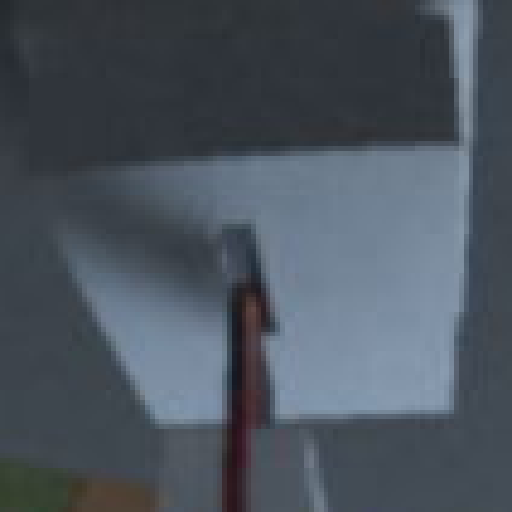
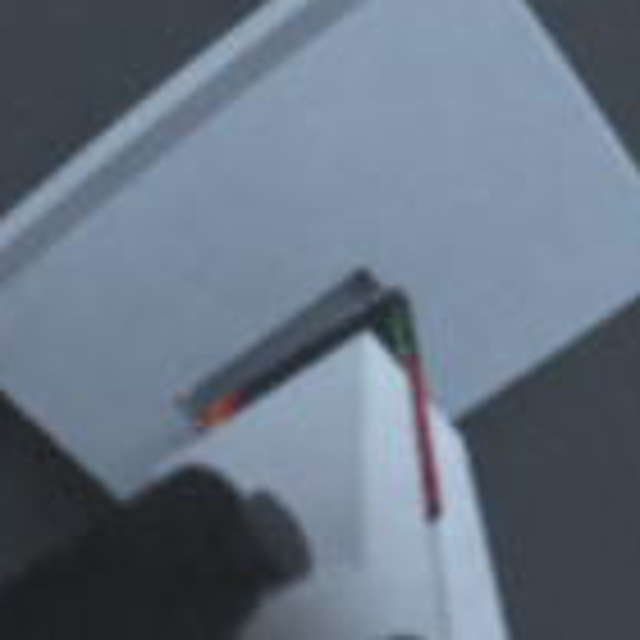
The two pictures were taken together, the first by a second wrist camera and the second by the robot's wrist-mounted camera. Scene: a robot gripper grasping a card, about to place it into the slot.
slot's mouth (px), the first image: [249, 284]
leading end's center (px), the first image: [254, 340]
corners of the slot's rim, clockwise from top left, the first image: [216, 227], [248, 225], [277, 333], [250, 335]
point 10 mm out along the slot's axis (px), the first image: [248, 367]
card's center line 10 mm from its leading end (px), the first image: [252, 420]
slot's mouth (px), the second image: [273, 351]
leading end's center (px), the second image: [303, 356]
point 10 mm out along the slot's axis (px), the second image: [278, 402]
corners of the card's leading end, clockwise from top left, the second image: [202, 410], [397, 283], [410, 298], [215, 424]
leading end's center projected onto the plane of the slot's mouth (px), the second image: [299, 331]
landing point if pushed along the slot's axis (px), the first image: [254, 299]
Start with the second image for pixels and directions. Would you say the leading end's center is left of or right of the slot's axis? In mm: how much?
2.8 mm right
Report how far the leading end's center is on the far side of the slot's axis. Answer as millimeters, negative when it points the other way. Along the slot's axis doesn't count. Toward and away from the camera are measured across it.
-2.0
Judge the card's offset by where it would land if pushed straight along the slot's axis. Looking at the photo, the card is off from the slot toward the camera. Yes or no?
Yes
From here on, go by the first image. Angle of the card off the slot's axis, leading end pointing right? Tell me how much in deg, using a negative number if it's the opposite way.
1
